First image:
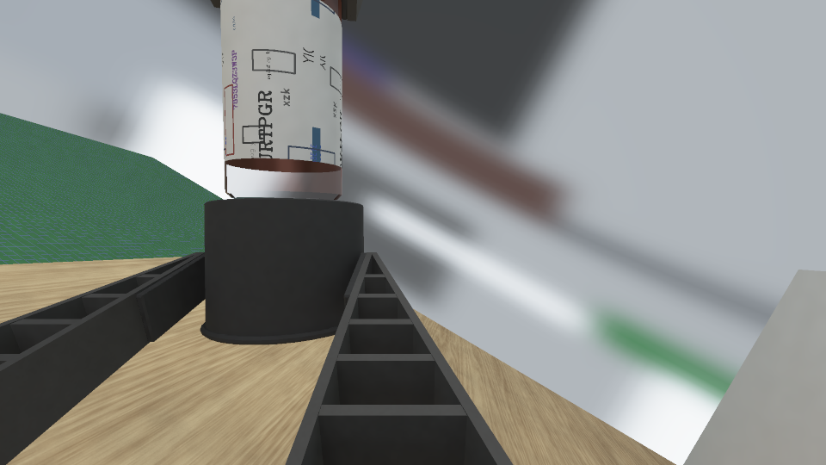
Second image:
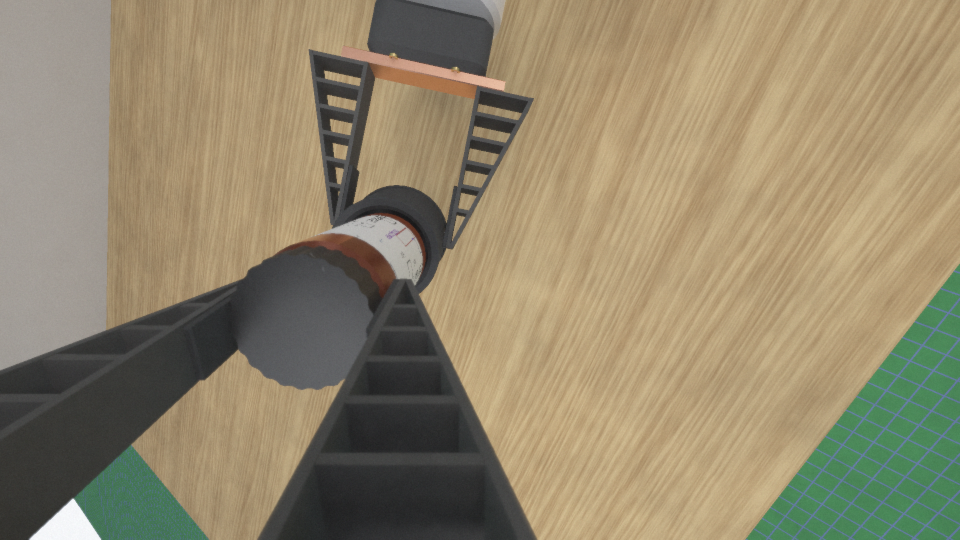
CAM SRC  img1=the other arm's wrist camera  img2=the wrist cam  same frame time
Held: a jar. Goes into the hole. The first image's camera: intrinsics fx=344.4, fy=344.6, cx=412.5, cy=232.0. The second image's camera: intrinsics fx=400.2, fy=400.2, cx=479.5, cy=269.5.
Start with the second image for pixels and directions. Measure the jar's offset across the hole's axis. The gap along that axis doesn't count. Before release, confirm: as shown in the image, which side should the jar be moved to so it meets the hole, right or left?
Left
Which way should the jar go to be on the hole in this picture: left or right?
left
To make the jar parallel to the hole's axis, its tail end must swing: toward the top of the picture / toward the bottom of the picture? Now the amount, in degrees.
3.9° down
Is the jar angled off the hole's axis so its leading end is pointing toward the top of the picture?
no
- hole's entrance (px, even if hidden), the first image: (289, 205)
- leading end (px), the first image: (286, 199)
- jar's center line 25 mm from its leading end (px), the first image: (285, 133)
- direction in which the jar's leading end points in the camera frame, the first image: [-0.01, 1.00, 0.06]
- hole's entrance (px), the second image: (383, 253)
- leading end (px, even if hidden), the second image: (384, 254)
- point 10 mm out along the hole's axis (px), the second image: (378, 258)
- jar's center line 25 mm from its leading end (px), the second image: (371, 265)
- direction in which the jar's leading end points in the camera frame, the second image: [0.01, -0.24, 0.97]
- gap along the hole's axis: 2.4 mm
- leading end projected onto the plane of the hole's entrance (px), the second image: (385, 253)
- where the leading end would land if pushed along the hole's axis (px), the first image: (286, 205)
